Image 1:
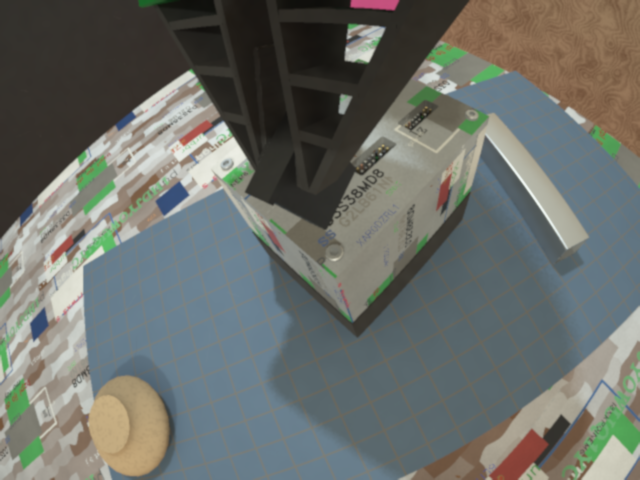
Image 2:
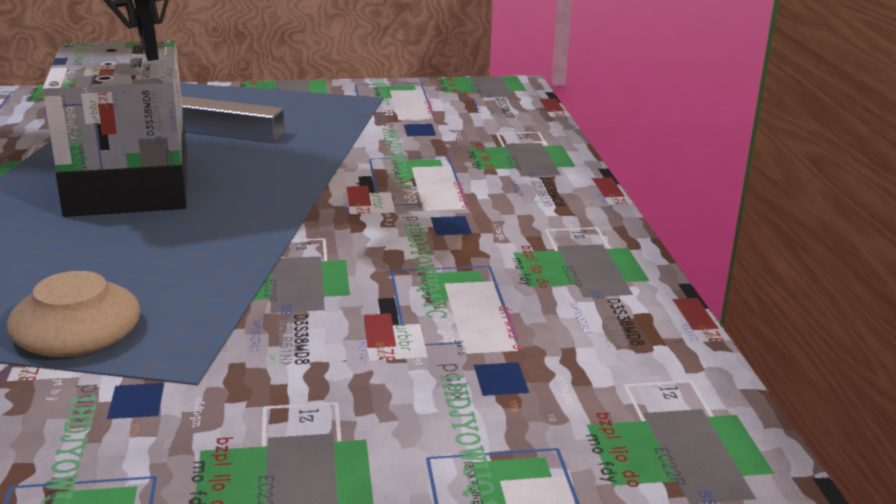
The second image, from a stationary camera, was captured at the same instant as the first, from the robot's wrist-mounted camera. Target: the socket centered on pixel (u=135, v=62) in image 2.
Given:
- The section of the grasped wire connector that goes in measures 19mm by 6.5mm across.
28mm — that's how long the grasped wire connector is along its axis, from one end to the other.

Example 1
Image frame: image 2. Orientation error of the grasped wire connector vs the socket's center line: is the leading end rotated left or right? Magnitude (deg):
right, 1.6°

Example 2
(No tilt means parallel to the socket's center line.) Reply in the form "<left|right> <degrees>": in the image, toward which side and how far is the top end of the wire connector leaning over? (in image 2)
left 1.6

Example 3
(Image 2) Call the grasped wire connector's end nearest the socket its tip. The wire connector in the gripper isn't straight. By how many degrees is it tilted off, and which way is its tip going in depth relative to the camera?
21.2°, tip away from the camera

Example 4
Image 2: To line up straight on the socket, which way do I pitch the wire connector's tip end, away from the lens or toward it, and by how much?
Toward the lens, 21.2°

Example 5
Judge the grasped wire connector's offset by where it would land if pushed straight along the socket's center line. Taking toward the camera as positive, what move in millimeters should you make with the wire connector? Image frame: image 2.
-28.7 mm

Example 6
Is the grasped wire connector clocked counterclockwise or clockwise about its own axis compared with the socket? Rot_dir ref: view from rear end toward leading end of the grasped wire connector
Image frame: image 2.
counterclockwise

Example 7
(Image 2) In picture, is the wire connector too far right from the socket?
Yes
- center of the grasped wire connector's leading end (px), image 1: (332, 195)
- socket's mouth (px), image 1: (372, 155)
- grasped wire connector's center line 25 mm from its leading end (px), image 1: (285, 158)
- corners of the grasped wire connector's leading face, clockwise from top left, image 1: (337, 161), (357, 168), (326, 231), (308, 222)
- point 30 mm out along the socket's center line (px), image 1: (365, 86)
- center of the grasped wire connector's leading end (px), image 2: (149, 50)
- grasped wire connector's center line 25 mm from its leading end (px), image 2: (144, 14)
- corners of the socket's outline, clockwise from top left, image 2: (130, 58), (142, 57), (141, 67), (128, 67)
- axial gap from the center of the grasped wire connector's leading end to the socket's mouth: 15.0 mm
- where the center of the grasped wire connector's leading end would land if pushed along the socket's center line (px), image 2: (152, 76)
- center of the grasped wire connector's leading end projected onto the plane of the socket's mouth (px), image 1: (340, 223)
